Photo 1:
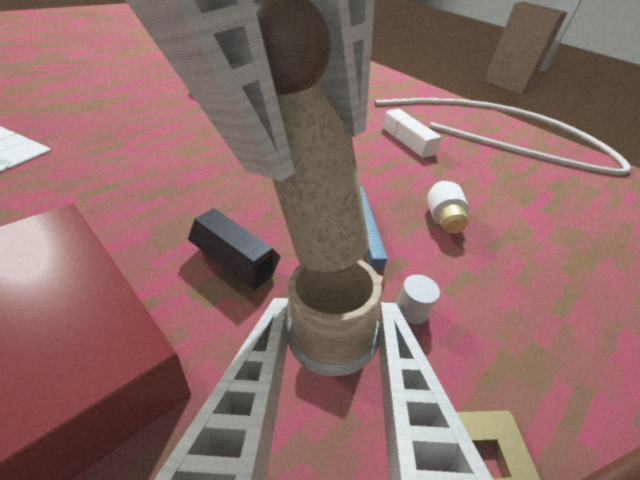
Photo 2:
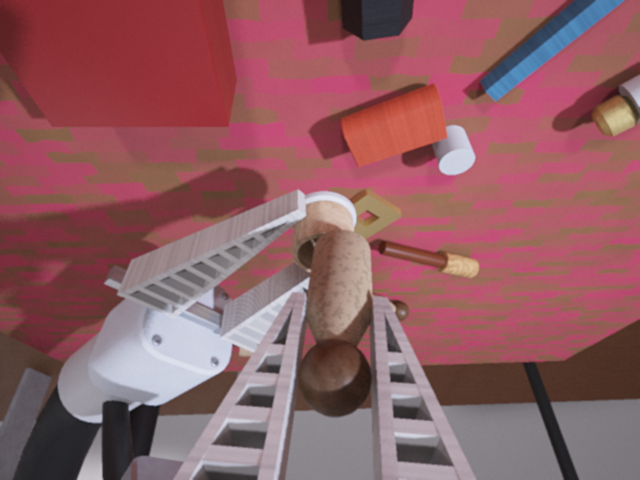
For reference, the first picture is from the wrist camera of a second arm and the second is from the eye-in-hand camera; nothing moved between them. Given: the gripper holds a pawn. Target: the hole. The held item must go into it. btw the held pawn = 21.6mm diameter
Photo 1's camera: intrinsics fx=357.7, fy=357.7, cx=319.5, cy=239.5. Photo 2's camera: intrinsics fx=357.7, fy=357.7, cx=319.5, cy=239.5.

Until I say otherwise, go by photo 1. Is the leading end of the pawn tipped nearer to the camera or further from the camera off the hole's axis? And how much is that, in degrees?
nearer, 4°

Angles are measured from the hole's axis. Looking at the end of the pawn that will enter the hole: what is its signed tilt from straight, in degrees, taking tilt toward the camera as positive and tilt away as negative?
4°

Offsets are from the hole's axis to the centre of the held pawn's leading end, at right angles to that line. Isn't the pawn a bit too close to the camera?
No

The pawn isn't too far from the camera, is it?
Yes, it is.

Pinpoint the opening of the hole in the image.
(334, 283)

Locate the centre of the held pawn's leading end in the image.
(332, 248)

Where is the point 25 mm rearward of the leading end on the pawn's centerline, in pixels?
(314, 170)

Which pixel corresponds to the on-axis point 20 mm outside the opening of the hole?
(335, 226)

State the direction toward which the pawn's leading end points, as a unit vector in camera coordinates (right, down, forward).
[0.21, 0.80, 0.56]

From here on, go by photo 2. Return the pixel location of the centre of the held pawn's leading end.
(342, 251)

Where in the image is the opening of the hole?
(324, 255)

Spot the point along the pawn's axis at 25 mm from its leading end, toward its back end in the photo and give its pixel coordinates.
(339, 298)

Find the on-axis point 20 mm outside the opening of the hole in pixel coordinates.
(324, 296)

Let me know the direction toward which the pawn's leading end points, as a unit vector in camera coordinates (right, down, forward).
[0.09, -0.59, 0.80]

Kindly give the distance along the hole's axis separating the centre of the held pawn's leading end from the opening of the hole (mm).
4.4 mm

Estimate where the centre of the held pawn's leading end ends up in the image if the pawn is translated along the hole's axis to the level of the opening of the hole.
(341, 243)

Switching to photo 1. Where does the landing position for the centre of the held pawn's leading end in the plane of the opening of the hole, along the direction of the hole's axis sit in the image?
(332, 259)

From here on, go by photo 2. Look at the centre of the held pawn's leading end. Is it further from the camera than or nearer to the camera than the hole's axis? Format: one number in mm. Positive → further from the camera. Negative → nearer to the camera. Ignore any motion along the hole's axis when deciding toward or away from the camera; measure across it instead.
-6.9

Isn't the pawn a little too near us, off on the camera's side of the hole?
Yes

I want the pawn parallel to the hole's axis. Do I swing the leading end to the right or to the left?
left

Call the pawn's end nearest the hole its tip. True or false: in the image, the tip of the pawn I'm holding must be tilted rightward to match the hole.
False
